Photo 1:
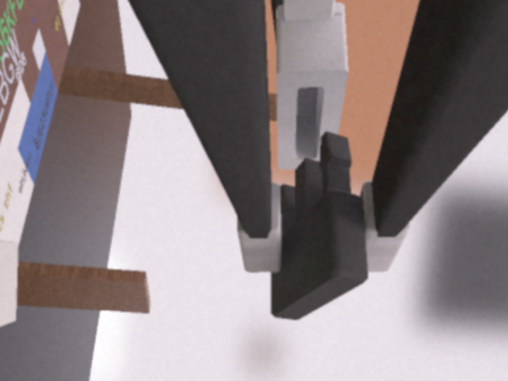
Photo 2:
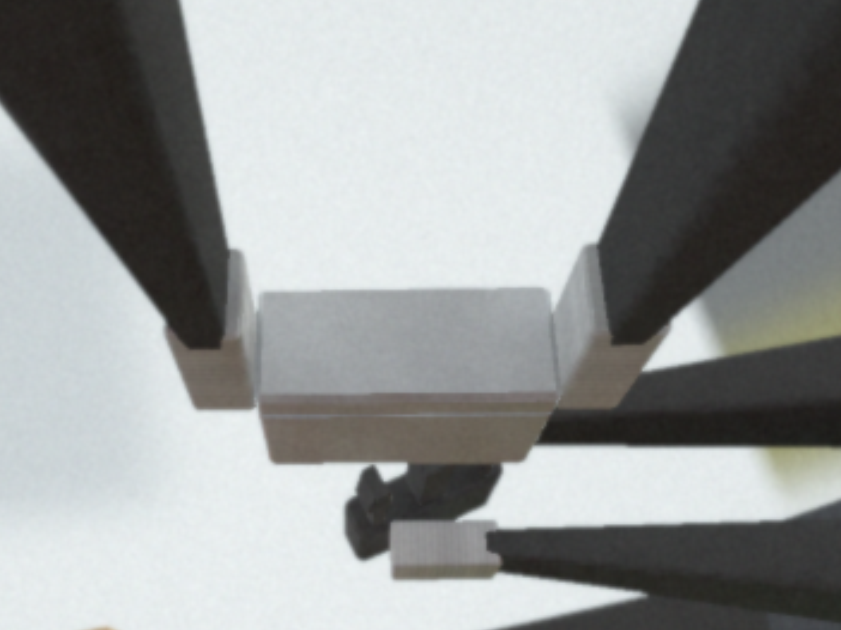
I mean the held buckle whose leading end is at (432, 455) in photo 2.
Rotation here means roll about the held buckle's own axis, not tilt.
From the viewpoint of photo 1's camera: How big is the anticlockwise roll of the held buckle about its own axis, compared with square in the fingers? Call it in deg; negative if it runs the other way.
-25.5
